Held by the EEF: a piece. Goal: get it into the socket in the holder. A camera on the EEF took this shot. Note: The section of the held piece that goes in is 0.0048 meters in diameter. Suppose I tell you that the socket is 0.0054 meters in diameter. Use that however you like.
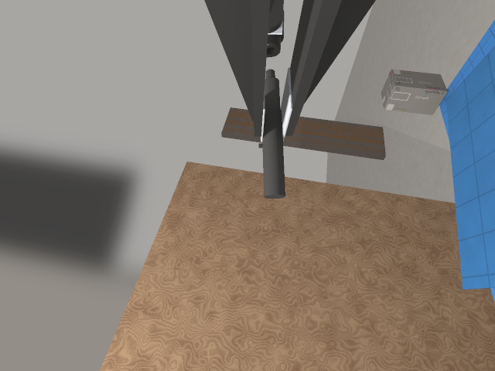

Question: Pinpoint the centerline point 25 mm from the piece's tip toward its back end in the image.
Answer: [271, 117]

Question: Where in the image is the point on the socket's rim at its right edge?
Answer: [276, 51]

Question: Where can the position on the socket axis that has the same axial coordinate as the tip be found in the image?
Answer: [270, 69]

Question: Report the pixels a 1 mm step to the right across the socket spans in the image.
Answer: 2.0

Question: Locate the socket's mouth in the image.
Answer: [270, 51]

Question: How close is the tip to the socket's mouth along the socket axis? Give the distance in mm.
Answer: 10.7 mm

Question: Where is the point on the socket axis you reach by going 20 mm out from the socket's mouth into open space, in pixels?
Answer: [269, 86]

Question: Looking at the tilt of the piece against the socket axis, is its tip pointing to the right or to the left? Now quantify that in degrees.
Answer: 3° left

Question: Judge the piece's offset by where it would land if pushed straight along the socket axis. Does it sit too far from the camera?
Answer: Yes.

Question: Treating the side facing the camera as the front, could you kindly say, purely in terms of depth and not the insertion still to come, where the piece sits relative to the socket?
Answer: Behind it

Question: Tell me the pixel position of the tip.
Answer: [270, 71]

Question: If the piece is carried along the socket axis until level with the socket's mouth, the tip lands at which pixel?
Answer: [270, 53]
